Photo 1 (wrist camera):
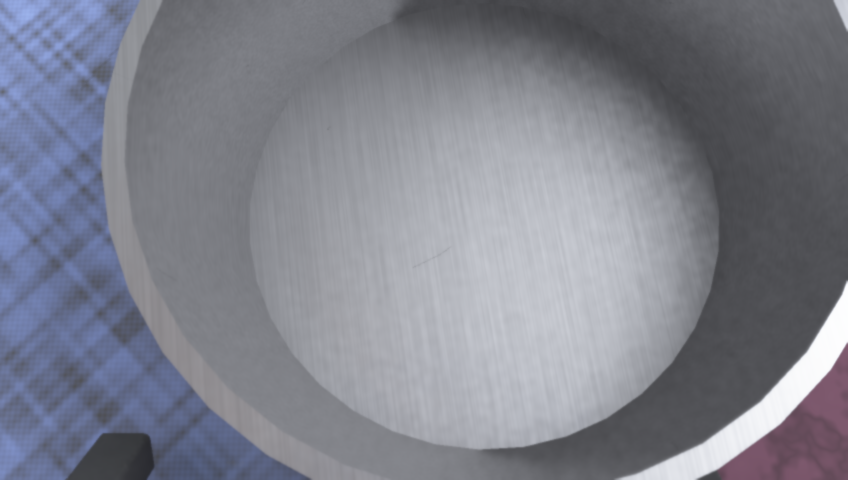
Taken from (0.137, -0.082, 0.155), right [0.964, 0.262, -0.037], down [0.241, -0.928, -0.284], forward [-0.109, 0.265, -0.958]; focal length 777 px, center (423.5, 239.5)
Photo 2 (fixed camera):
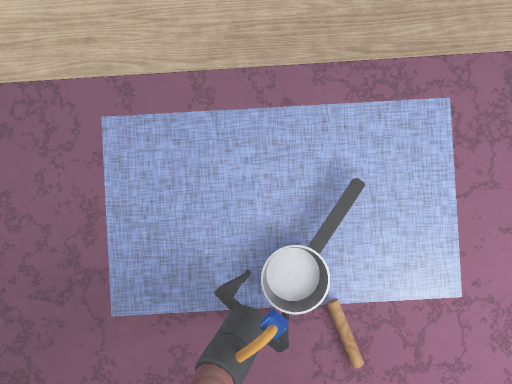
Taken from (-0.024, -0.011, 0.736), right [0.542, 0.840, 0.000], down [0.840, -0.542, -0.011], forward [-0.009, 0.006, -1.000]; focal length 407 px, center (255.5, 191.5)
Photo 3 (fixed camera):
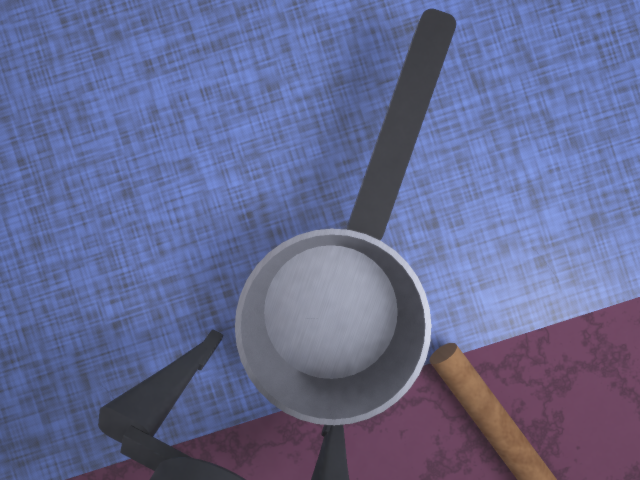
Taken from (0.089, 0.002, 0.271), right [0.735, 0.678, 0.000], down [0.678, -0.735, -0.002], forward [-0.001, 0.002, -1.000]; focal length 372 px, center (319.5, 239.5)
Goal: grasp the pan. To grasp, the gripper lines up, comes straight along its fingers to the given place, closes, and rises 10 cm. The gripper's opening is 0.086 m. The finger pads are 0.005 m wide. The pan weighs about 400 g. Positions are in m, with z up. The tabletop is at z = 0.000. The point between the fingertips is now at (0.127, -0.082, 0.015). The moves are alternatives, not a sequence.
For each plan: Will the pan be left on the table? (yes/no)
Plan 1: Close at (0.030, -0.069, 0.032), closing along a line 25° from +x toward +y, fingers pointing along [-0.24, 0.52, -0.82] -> yes
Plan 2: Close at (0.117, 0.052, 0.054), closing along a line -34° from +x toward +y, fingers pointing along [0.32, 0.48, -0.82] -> yes
